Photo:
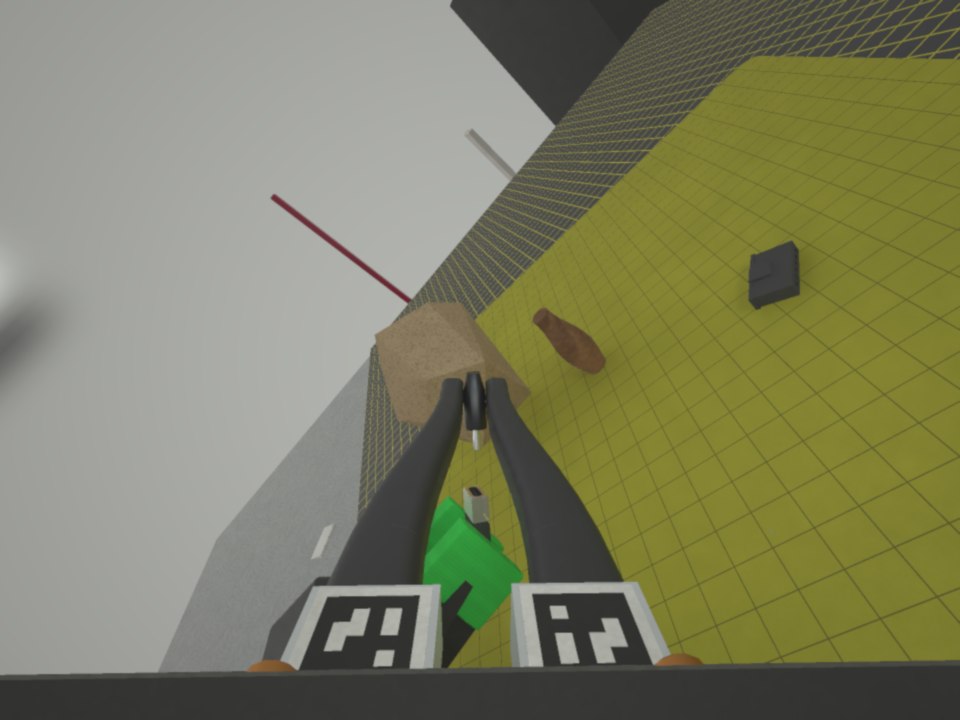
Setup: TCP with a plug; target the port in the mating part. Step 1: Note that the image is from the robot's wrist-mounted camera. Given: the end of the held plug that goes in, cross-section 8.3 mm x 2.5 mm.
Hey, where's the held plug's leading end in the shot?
[477, 447]
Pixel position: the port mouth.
[475, 491]
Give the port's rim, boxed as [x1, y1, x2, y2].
[468, 487, 482, 496]
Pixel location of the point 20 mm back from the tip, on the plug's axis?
[473, 386]
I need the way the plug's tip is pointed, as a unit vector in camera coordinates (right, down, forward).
[0.06, 0.99, 0.08]
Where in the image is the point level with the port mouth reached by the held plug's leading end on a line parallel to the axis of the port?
[480, 490]
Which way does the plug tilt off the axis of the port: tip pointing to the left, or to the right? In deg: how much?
0°
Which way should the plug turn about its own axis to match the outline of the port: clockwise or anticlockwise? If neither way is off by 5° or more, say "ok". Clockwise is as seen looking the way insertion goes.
anticlockwise
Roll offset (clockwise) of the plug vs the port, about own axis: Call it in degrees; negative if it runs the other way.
15
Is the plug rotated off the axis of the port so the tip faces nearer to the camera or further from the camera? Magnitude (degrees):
0°
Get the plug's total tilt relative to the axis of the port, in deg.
0°
